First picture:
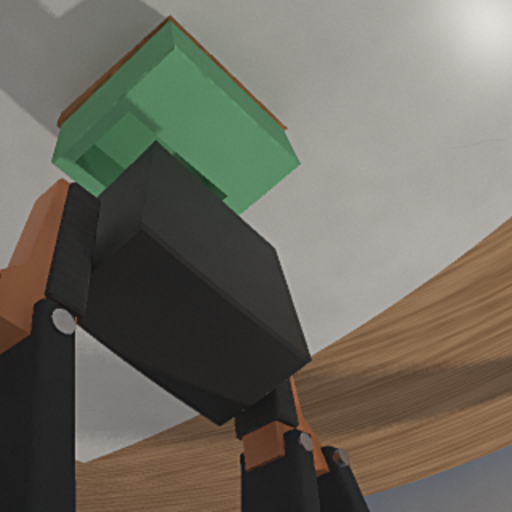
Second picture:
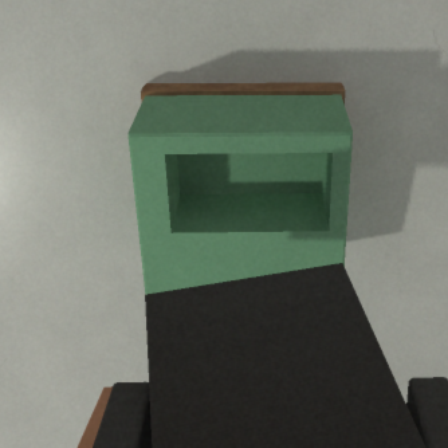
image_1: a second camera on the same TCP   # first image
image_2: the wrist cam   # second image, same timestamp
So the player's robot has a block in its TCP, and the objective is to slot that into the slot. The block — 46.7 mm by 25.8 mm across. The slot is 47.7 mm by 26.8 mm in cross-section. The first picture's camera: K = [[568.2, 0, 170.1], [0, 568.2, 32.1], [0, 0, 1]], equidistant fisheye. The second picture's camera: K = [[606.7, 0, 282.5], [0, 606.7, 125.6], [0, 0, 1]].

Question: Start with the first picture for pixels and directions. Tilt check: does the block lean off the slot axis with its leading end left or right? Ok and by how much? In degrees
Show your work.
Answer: Leading end at (184, 226)
50 mm back along its center line: (184, 328)
If it were straight, that would be at (200, 363)
The difference has a component of 13.9 px left
At about 4.94 px/mm, that's 13.9 / 4.94 = 2.8 mm
Its tail end leans asin(2.8 / 50) = 3° that way, so its leading end points right
Final answer: 3 degrees right

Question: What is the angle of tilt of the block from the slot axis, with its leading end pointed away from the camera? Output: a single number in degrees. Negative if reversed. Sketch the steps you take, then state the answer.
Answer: If it were straight, the block would be seen about 37° from end-on
It's seen about 25° from end-on
Its tail end leans 37 - 25 = 12° towards the camera, so its leading end points away from the camera
Final answer: +12

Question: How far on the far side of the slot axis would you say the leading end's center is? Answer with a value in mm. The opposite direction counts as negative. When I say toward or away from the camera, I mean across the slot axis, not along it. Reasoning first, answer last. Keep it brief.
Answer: The first picture: leading end at (184, 226), slot at (152, 180)
The second picture: leading end at (247, 314), slot at (249, 194)
Let g be the gap along the axis, d the offset away from the first picture's camera, and s the offset to the right in the first picture
s ≈ 8.7 mm
In the first picture it looks 13.3 mm out along the axis: 0.53 g + 0.85 d - 0.04 s = 13.3
In the second picture it looks 29.3 mm out along the axis: 0.52 g - 0.54 d + 0.66 s = 29.3
Solving: g = 37.6 mm, d = -7.4 mm
Final answer: -7.4
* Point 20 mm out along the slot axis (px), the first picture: (154, 213)
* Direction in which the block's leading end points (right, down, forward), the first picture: [0.02, -0.09, 1.00]
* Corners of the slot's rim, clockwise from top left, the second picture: (164, 154), (332, 152), (328, 231), (171, 233)
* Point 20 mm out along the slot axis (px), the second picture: (248, 233)
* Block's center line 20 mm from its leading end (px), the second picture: (263, 384)
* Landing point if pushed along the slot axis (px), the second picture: (250, 226)
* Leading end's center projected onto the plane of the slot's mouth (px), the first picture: (176, 159)
